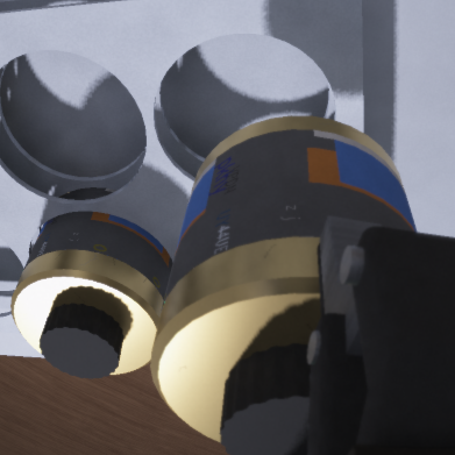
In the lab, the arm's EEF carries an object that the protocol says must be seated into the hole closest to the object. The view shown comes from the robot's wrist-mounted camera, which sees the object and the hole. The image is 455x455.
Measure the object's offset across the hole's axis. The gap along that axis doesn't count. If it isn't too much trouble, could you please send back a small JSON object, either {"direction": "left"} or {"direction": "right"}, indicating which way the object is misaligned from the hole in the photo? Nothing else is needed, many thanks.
{"direction": "right"}
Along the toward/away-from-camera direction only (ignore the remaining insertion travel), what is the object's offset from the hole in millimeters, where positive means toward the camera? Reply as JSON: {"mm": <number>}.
{"mm": -5}
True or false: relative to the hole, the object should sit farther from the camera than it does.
False
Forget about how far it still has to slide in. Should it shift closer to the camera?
Yes
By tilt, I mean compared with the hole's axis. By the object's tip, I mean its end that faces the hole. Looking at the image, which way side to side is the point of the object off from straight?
Right
